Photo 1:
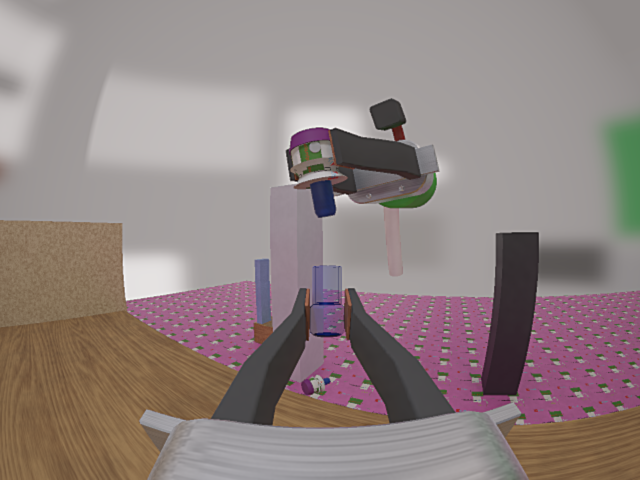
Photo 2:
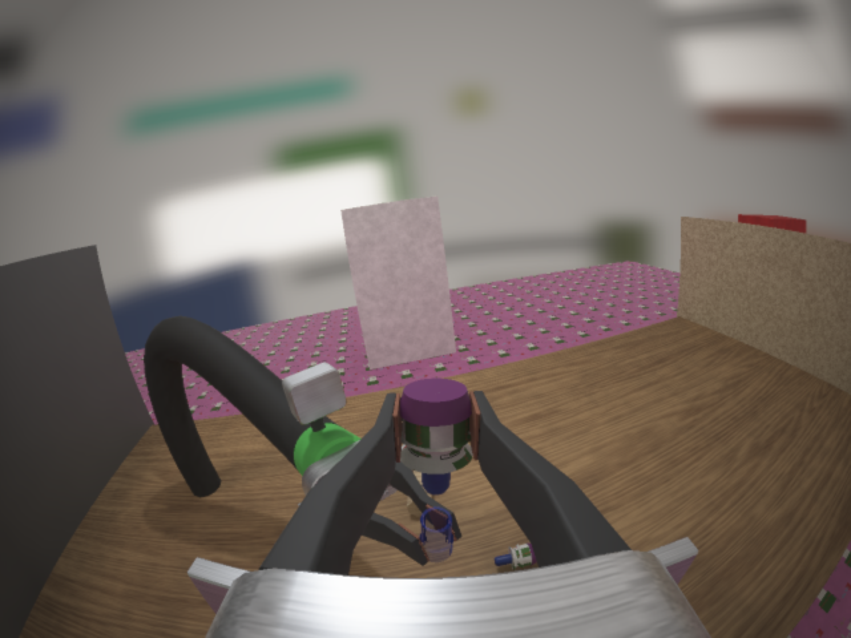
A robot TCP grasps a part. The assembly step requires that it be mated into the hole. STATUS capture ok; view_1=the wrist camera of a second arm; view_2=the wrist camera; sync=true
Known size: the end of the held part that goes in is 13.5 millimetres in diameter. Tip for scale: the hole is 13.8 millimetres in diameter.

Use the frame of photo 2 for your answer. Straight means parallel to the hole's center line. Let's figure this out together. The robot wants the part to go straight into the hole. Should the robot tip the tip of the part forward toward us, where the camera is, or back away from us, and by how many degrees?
Back away from us, 16 degrees.

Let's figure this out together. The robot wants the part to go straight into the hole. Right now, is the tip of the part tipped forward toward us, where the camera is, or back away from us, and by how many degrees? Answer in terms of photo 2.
Forward toward us, 16 degrees.

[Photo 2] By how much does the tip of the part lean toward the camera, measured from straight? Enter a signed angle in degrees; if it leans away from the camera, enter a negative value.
16°
